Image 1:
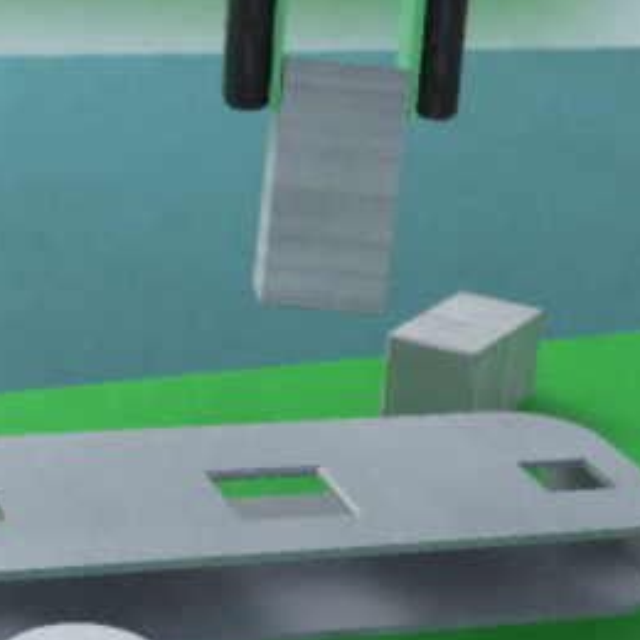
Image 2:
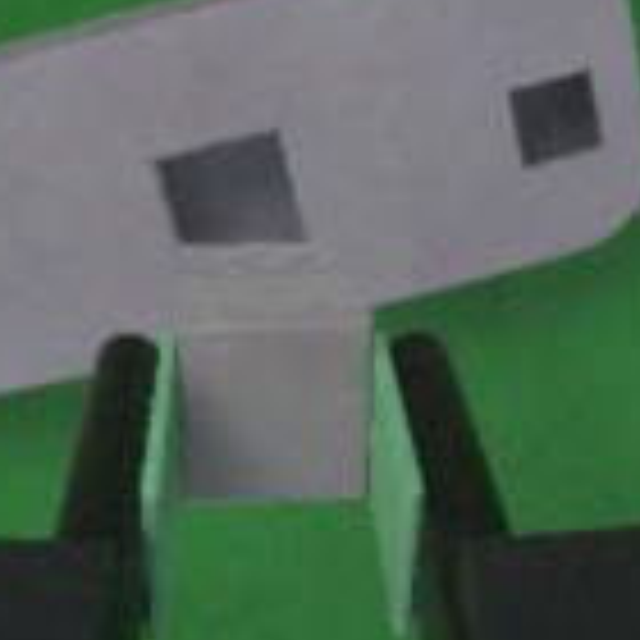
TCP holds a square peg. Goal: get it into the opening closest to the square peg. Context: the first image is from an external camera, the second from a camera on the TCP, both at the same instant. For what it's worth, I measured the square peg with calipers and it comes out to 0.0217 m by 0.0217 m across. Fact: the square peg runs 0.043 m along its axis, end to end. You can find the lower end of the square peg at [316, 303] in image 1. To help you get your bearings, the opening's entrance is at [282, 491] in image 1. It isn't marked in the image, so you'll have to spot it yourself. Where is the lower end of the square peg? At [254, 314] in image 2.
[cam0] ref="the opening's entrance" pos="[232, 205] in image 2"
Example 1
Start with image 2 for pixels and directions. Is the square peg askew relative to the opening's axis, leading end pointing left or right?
left
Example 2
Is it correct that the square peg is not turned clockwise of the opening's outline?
No
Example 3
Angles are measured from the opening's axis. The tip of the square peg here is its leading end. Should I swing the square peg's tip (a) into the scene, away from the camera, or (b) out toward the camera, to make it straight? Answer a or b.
b
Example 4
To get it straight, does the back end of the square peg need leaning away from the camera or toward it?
Away from the camera
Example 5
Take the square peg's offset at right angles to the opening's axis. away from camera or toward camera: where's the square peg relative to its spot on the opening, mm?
away from camera, 3 mm
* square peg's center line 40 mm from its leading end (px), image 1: [340, 78]
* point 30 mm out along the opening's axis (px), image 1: [294, 341]
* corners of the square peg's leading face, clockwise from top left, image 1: [255, 291], [365, 301], [379, 316], [263, 305]
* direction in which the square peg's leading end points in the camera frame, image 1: [-0.10, 0.97, 0.20]
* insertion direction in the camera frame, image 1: [-0.06, 0.92, 0.38]
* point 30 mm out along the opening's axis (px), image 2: [233, 275]
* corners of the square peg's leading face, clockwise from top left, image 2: [183, 247], [324, 244], [323, 378], [185, 381]
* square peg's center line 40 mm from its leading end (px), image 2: [274, 407]
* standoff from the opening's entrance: 38 mm
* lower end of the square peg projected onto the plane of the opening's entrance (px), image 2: [250, 219]
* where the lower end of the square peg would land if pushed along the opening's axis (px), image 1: [299, 498]
